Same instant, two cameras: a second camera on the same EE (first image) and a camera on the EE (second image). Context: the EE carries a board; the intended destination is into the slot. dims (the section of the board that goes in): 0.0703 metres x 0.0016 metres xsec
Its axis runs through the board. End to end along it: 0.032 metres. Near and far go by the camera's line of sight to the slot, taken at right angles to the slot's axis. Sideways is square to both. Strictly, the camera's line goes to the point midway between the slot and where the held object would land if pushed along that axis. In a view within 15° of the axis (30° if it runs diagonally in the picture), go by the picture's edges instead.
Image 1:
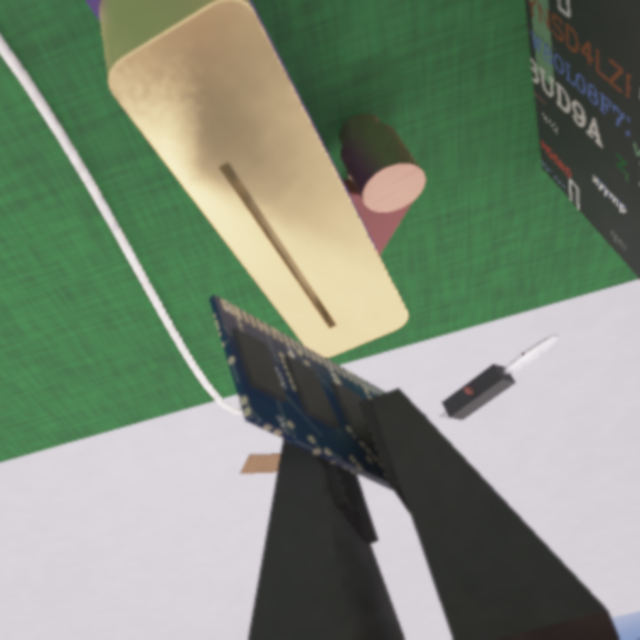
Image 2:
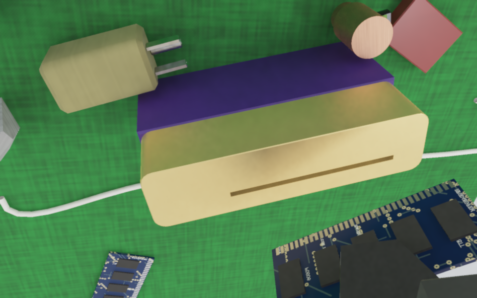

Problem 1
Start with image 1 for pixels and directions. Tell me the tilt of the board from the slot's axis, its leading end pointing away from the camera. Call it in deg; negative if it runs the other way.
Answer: 10
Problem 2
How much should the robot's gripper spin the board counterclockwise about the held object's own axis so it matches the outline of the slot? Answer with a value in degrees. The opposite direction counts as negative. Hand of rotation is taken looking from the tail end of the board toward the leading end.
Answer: -20
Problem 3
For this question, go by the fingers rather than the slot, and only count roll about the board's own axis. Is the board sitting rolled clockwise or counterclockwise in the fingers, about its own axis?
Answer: counterclockwise
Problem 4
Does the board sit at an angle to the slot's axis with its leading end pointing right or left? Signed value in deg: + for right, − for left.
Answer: -4
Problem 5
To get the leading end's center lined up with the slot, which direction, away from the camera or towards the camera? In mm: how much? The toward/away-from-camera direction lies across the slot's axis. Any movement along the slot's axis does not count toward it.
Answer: towards, 8.0 mm
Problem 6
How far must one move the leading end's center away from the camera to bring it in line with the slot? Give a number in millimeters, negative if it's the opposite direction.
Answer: -8.0
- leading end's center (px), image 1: [327, 361]
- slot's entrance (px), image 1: [286, 257]
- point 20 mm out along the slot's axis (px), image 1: [309, 321]
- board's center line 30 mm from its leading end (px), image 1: [381, 473]
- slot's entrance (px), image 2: [313, 175]
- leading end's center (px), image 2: [358, 217]
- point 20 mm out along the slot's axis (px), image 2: [331, 208]
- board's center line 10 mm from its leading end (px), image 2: [365, 236]
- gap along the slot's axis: 26.3 mm
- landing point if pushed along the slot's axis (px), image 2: [331, 172]
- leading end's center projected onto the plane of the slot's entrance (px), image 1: [295, 276]
